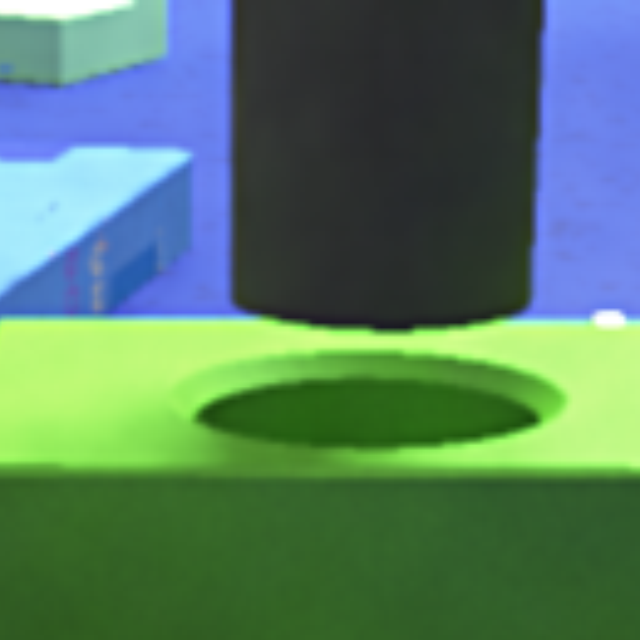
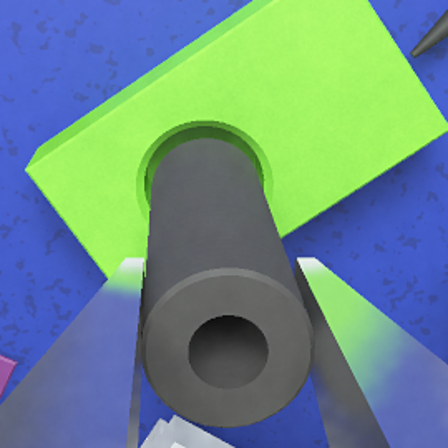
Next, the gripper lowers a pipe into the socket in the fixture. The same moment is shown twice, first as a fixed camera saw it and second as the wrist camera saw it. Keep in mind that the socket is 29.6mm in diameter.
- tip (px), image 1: (380, 298)
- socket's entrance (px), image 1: (367, 396)
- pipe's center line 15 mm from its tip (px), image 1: (385, 112)
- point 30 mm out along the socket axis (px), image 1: (375, 23)
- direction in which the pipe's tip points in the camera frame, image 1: [0.00, 0.89, 0.46]
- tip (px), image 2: (205, 191)
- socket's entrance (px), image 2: (204, 186)
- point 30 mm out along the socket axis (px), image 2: (211, 237)
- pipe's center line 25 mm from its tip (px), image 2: (211, 234)
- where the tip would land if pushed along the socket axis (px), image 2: (204, 179)
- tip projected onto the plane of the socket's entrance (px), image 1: (378, 392)

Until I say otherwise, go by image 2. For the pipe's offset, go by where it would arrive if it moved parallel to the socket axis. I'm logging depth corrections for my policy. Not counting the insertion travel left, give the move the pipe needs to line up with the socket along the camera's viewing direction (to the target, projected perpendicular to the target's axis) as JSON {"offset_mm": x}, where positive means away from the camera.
{"offset_mm": 2}

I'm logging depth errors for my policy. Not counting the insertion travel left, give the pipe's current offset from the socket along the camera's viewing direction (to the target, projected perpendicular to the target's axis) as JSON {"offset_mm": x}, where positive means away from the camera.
{"offset_mm": -2}
